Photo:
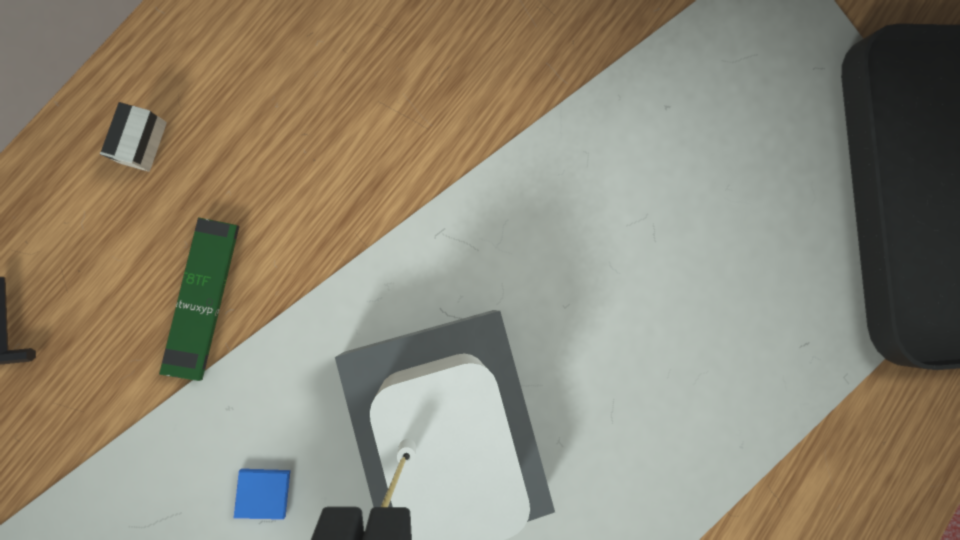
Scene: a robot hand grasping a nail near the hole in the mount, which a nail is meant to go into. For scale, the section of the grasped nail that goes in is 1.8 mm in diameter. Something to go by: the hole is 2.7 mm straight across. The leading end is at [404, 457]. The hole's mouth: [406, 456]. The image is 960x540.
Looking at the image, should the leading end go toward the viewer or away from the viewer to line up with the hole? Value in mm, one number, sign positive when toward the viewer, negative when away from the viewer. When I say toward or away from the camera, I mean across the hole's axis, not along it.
-4.0
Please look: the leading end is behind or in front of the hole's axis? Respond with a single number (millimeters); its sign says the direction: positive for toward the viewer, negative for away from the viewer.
4.0
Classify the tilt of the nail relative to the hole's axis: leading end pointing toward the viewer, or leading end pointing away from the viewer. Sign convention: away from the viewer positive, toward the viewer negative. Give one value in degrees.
-5
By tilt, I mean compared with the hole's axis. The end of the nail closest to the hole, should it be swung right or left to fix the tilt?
It should be swung left.
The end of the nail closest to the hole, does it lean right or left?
It leans right.
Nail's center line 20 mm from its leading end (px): [393, 484]
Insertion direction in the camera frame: [-0.12, 0.07, 0.99]
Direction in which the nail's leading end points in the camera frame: [0.00, 0.00, 1.00]
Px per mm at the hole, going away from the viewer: 2.8
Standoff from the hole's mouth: 13.4 mm
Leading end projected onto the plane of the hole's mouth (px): [405, 445]
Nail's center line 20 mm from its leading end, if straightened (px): [401, 479]
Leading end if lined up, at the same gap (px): [404, 469]
